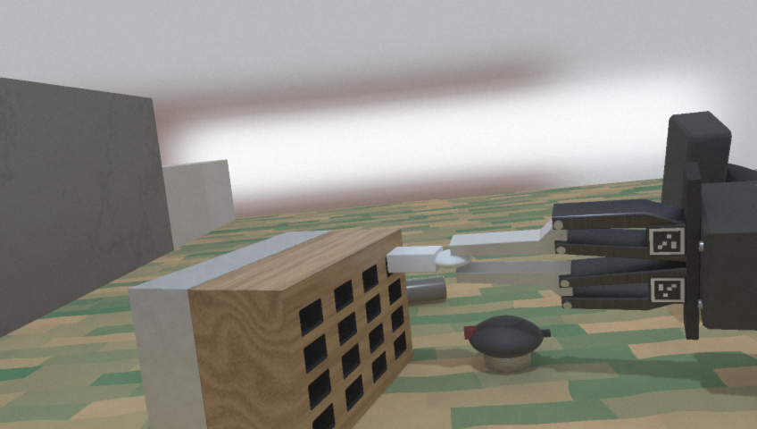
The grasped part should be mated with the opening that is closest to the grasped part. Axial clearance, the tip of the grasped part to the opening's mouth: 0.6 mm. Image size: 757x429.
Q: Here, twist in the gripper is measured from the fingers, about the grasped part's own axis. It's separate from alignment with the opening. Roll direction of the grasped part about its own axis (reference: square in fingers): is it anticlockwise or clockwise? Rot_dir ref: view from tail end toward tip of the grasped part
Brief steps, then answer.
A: Across its tip, its midline runs from (391, 250) to (393, 268)
Square in the fingers, that would run from (390, 252) to (394, 267)
So it's rolled about 21° clockwise
So: Clockwise
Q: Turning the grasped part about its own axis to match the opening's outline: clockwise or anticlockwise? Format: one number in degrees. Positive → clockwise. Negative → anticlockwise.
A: 2
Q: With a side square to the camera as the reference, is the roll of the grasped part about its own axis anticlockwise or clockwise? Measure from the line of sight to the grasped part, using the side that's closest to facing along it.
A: Anticlockwise
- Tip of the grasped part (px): (392, 259)
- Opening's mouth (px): (392, 264)
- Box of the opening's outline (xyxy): [385, 250, 399, 278]
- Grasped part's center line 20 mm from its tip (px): (424, 259)
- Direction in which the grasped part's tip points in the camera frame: [-0.94, 0.04, 0.34]
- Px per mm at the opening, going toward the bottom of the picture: 1.7
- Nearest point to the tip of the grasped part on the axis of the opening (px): (393, 264)
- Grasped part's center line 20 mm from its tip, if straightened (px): (424, 259)
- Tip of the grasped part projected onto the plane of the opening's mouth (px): (391, 259)
